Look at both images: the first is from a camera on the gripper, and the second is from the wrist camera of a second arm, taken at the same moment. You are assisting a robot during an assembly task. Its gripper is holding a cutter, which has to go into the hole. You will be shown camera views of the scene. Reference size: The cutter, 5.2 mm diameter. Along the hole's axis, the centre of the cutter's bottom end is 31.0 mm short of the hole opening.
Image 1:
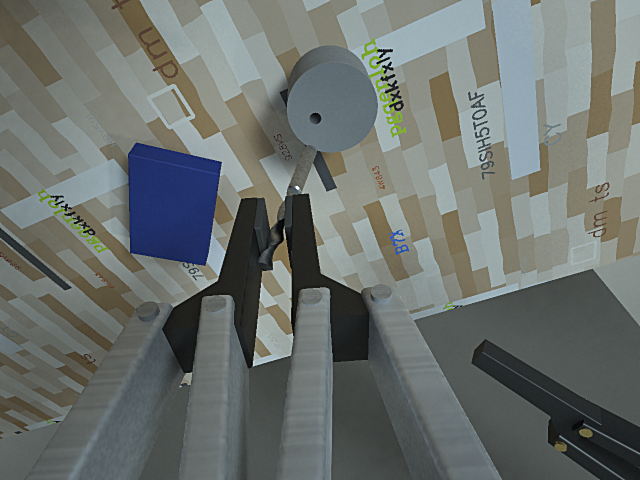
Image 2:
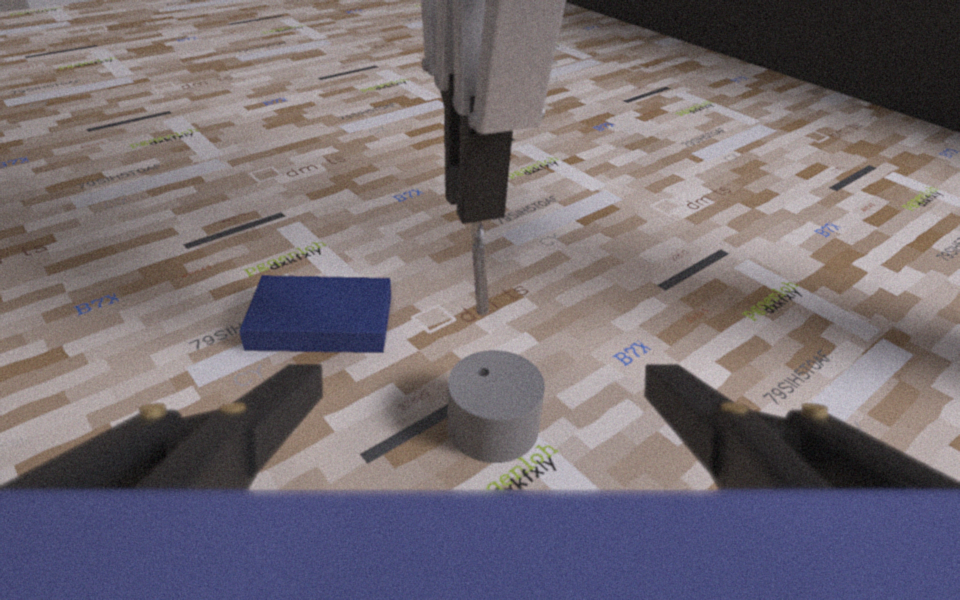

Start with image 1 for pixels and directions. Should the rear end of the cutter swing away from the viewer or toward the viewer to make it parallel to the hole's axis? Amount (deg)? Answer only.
toward, 1°

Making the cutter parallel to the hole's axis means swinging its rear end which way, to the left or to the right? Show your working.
Leading end at (310, 150)
50 mm back along its center line: (280, 227)
If it were straight, that would be at (315, 223)
The difference has a component of 35.4 px to the left
At about 3.19 px/mm, that's 35.4 / 3.19 = 11.1 mm
Its rear end leans asin(11.1 / 50) = 13° that way, so its leading end points to the right
Answer: right

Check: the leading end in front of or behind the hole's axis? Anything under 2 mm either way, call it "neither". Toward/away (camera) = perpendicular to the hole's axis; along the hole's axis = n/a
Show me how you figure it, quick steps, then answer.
Image 1: leading end at (310, 150), hole at (315, 118)
Image 2: leading end at (482, 313), hole at (483, 371)
Let g be the gap along the axis, d the offset away from image 1's camera, and s the offset to the right in image 1
s ≈ -3.1 mm
In image 1 it looks 12.0 mm out along the axis: 0.38 g + 0.92 d + 0.02 s = 12.0
In image 2 it looks 24.1 mm out along the axis: 0.72 g - 0.27 d - 0.64 s = 24.1
Solving: g = 30.9 mm, d = 0.4 mm
Answer: neither
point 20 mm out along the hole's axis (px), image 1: (317, 137)
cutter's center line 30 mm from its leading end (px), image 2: (478, 245)
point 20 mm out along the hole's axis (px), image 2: (485, 337)
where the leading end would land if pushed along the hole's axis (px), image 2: (480, 367)
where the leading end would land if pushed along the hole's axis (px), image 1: (308, 119)

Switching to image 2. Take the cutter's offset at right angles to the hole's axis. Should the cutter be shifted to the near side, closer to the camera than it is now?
Yes
